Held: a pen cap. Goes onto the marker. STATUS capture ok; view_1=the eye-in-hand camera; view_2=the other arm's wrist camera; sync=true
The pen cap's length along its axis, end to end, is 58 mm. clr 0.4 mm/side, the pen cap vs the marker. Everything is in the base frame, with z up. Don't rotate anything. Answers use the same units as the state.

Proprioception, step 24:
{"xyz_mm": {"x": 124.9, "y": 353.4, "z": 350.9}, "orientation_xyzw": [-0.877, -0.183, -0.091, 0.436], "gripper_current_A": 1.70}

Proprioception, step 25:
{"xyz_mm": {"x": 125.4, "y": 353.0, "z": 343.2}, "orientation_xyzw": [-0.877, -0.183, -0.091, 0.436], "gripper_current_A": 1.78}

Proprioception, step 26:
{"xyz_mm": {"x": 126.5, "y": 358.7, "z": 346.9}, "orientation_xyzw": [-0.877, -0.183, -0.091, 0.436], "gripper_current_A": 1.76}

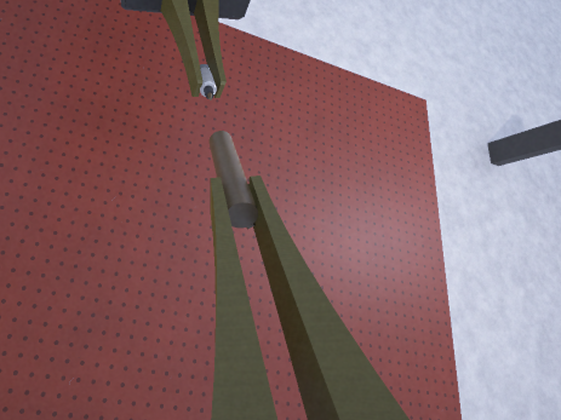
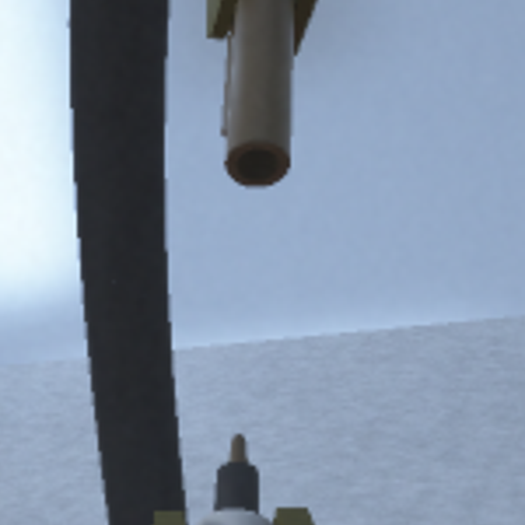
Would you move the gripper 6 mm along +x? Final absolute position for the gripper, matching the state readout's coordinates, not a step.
{"x": 132.5, "y": 358.7, "z": 346.9}

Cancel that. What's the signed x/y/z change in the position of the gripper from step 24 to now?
{"x": 1.6, "y": 5.3, "z": -4.0}
